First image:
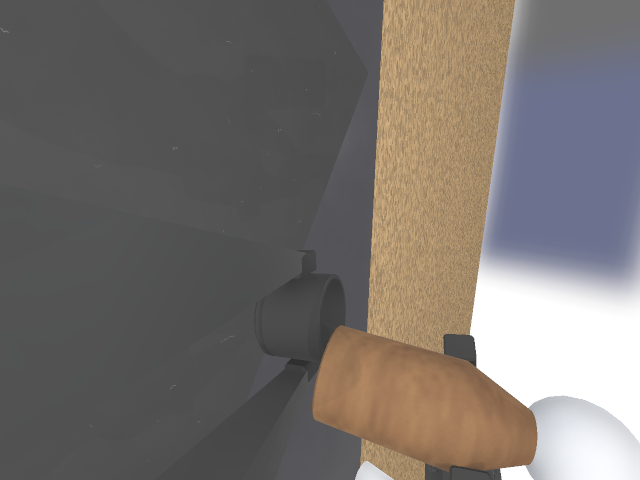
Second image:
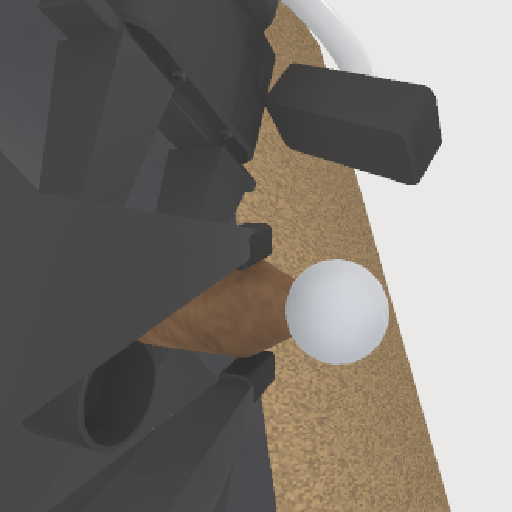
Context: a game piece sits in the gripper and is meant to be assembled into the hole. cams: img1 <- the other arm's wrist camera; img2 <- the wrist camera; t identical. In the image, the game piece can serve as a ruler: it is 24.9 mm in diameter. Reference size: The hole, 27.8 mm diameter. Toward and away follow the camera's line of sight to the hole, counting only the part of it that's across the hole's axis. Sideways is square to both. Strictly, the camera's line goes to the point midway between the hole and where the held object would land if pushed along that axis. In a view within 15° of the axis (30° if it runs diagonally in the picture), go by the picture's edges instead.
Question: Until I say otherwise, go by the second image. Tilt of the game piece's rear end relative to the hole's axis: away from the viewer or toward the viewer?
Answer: Toward
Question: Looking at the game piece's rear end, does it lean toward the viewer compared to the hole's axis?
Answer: Yes
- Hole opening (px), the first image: x=334, y=317
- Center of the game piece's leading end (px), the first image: x=328, y=370
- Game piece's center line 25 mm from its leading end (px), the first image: x=422, y=401
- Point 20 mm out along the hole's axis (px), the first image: x=391, y=322
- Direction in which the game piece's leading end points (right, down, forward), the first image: [-0.93, -0.18, 0.31]
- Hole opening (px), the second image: x=122, y=391
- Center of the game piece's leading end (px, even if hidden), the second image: x=156, y=298
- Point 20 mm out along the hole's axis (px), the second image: x=182, y=404
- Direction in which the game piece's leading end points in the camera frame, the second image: [-0.83, 0.07, 0.56]
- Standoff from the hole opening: 6.4 mm
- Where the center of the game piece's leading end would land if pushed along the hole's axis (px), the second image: x=138, y=297
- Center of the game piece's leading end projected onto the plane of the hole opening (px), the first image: x=307, y=366
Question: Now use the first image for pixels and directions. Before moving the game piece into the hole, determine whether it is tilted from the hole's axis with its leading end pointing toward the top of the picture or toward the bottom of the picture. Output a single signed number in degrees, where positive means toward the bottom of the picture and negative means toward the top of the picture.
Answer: -10
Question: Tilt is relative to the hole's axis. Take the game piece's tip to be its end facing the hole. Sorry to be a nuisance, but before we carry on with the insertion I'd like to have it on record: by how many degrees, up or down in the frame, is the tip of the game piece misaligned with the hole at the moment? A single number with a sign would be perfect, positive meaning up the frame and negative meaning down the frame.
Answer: +10°
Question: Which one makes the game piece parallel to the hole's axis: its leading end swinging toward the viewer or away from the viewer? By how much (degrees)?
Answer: 5° away
